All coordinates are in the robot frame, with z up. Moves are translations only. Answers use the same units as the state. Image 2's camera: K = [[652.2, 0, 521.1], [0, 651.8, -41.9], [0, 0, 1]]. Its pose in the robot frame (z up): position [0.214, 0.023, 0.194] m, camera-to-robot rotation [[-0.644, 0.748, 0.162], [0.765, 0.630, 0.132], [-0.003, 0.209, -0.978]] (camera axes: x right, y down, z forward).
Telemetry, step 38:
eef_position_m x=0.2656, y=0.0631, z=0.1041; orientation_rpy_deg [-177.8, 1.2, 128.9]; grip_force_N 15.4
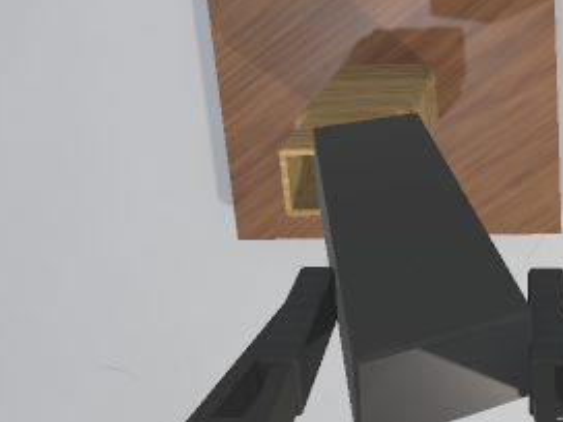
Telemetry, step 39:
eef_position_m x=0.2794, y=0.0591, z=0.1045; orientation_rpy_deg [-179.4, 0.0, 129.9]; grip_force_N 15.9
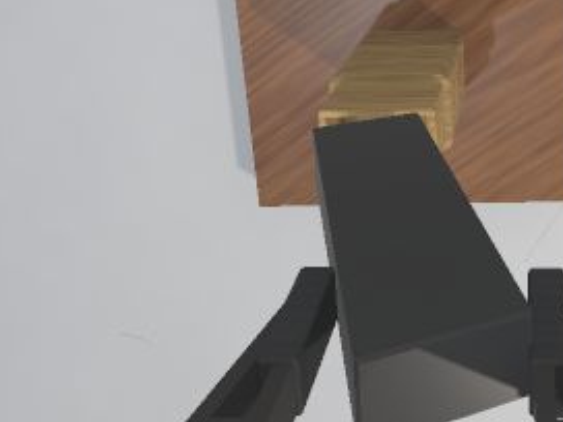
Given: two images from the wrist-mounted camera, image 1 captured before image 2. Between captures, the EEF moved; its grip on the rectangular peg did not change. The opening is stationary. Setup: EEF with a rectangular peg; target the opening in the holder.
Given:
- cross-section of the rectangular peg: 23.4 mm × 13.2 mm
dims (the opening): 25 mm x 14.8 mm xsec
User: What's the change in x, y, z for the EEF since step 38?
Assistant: x=0.0138, y=-0.0040, z=0.0004
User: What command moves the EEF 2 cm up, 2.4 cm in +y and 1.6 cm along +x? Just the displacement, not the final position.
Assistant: x=0.0160, y=0.0240, z=0.0200
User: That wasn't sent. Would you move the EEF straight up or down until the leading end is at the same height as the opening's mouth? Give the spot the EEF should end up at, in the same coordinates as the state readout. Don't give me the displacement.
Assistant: x=0.2794, y=0.0591, z=0.0936
